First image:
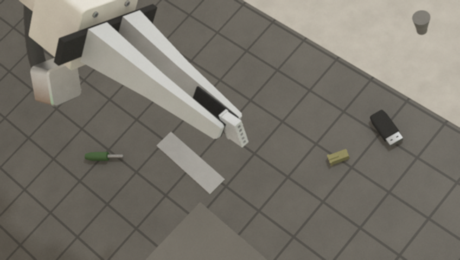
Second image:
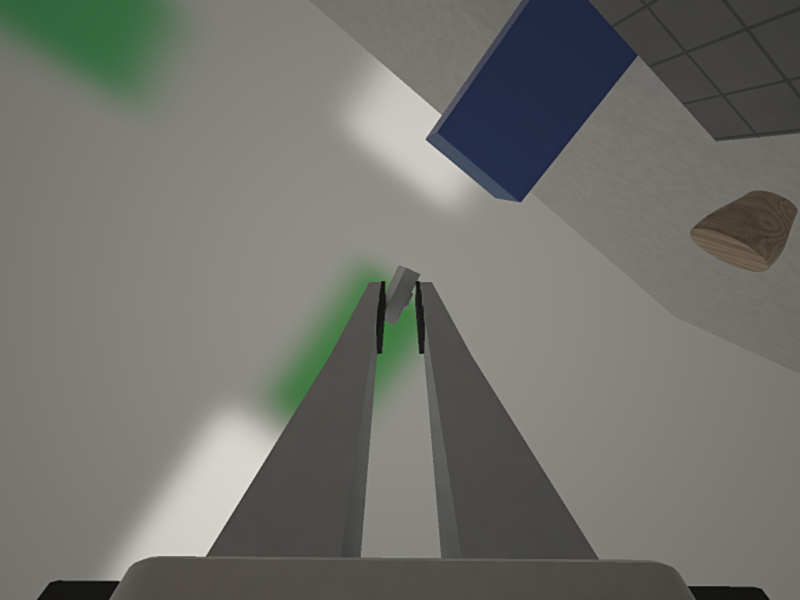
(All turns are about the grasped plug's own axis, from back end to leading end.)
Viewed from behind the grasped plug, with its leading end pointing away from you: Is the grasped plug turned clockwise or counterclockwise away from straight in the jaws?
Clockwise
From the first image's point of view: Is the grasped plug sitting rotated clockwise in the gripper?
No
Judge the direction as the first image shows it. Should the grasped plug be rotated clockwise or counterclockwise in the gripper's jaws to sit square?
Clockwise
